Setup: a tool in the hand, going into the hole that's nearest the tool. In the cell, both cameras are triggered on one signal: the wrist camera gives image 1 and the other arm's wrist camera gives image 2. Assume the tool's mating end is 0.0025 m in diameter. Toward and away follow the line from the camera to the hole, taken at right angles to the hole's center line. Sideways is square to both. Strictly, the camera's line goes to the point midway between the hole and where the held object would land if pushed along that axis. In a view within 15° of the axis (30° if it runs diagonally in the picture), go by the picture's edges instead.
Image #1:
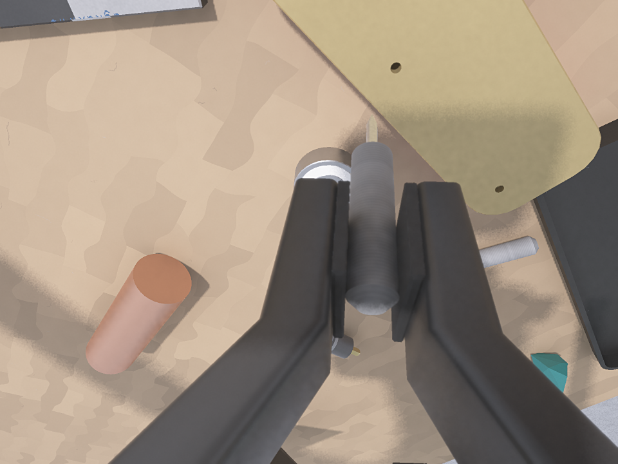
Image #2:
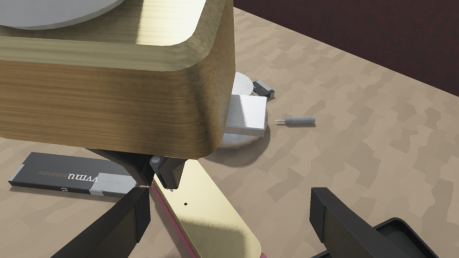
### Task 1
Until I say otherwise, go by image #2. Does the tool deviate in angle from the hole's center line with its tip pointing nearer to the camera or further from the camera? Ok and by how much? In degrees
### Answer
Further, 8°
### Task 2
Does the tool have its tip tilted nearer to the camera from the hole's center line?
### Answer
No
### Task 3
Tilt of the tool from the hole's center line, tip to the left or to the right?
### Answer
Right
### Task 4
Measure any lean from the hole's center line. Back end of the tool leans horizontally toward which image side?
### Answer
Left
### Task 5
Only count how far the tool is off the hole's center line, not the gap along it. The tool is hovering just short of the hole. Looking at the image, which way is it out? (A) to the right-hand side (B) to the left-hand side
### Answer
B
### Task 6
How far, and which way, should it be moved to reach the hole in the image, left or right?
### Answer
9 mm right
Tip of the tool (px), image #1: [371, 115]
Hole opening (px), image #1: [395, 67]
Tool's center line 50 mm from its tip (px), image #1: [372, 304]
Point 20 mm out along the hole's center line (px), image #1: [407, 99]
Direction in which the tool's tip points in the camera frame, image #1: [0.09, -0.80, 0.60]
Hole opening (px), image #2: [185, 204]
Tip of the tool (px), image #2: [172, 192]
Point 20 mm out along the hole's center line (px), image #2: [184, 190]
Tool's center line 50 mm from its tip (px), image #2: [156, 159]
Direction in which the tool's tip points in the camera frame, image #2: [0.04, 0.59, 0.80]
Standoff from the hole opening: 2.1 cm
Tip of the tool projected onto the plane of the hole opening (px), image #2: [175, 206]
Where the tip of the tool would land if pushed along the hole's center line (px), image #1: [365, 81]
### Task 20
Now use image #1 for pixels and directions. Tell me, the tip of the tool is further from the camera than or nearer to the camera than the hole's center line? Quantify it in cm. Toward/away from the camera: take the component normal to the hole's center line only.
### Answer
Further, 0.1 cm
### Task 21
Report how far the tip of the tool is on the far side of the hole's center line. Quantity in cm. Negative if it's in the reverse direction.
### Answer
0.1
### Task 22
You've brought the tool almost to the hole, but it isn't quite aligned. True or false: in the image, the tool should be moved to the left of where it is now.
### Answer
False
